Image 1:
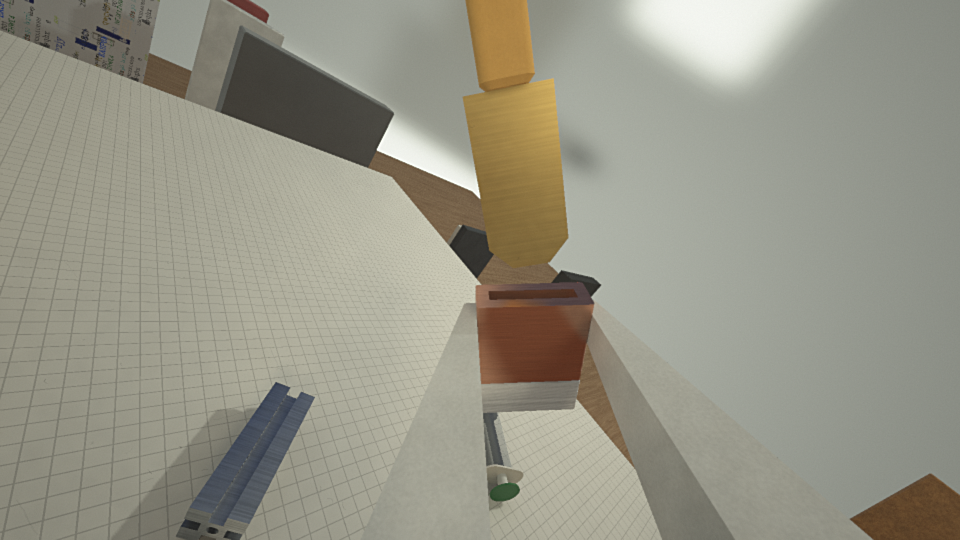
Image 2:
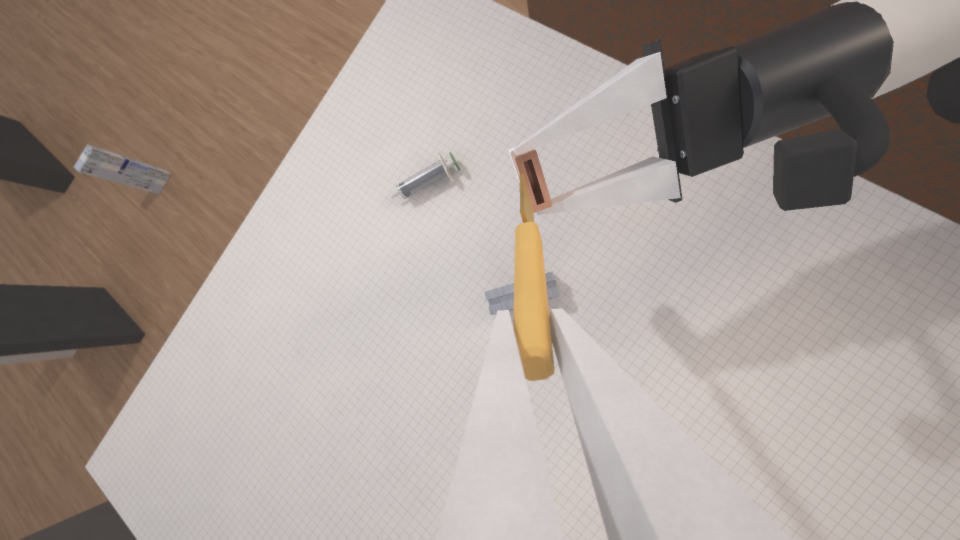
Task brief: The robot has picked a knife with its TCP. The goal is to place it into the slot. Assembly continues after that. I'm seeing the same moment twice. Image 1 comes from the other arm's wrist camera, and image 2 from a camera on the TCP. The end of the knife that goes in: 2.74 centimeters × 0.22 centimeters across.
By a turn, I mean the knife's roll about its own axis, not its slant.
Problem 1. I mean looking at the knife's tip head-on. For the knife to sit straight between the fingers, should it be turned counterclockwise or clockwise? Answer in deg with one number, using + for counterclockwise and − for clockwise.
19
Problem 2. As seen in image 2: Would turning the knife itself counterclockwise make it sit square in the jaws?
no
